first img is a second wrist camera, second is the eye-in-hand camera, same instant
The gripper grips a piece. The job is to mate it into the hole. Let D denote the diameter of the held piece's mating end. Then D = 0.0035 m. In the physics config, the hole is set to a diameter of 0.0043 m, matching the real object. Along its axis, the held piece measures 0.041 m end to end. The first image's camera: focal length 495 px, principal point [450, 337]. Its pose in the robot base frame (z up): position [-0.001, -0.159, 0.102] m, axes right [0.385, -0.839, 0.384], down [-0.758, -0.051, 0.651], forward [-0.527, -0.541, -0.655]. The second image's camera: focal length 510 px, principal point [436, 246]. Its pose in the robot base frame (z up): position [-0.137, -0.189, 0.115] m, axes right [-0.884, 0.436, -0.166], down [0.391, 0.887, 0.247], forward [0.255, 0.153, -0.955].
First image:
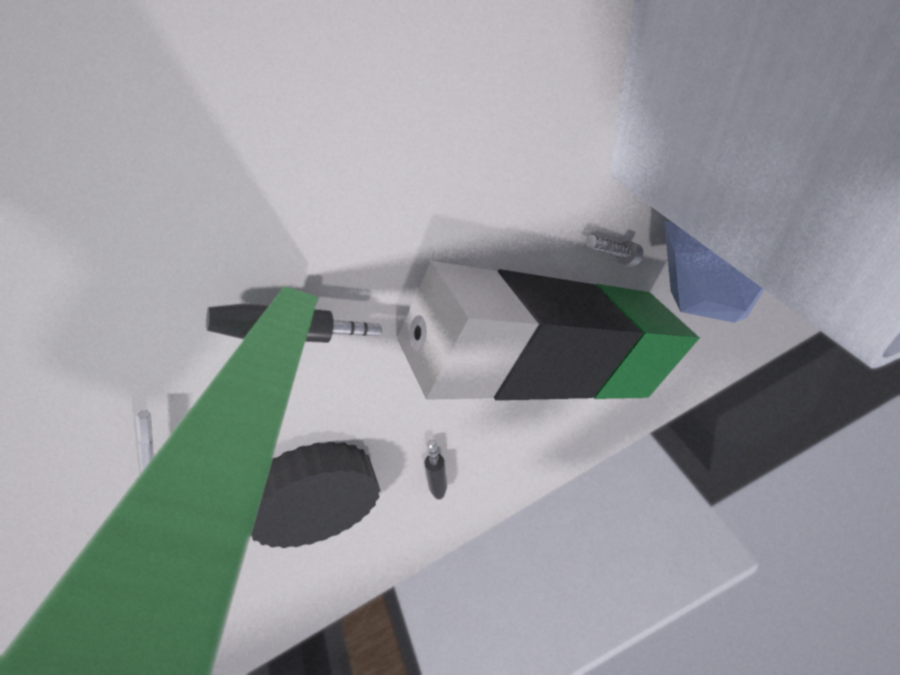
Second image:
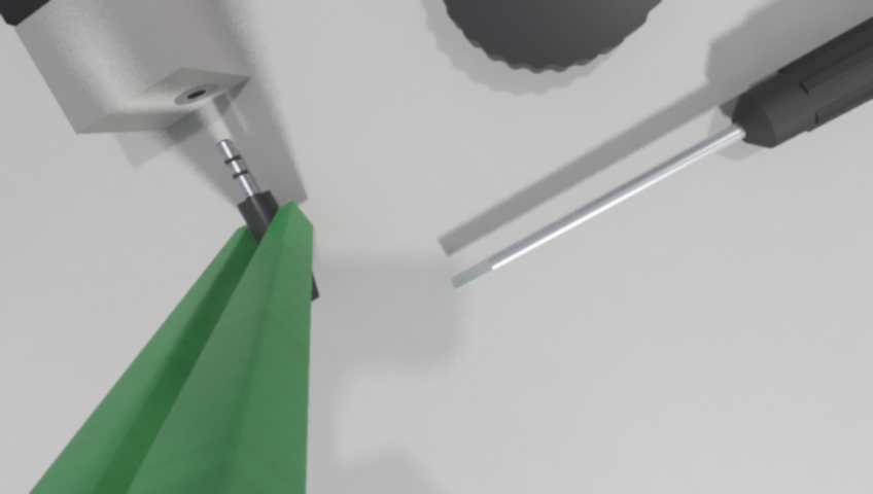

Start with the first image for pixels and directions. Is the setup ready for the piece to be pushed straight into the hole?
Yes. It's lined up and straight, so push it straight in.
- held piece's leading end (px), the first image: [380, 330]
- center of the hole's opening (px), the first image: [417, 333]
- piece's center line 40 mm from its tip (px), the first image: [212, 319]
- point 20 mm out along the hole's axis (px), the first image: [348, 328]
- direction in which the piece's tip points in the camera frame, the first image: [0.84, 0.05, 0.54]
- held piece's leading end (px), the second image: [222, 141]
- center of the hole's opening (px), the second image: [196, 94]
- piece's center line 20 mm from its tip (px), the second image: [266, 221]
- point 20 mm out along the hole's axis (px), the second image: [241, 177]
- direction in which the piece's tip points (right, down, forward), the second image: [-0.44, -0.89, -0.15]
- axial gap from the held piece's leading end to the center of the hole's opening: 11 mm
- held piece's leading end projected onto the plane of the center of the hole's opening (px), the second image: [196, 94]
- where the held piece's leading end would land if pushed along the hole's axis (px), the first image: [417, 332]
